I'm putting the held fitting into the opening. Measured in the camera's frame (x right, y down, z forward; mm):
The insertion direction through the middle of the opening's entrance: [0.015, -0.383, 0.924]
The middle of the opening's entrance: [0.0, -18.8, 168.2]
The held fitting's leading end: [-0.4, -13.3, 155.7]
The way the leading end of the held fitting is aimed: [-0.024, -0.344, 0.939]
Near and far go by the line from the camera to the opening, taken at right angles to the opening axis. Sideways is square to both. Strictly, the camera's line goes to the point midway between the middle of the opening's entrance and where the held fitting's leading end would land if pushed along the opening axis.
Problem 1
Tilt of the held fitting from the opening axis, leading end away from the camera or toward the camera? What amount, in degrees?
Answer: 3 degrees away

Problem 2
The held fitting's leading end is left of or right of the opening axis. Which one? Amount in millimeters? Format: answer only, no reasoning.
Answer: 0 mm

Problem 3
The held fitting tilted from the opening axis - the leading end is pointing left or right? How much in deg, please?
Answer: 2 degrees left
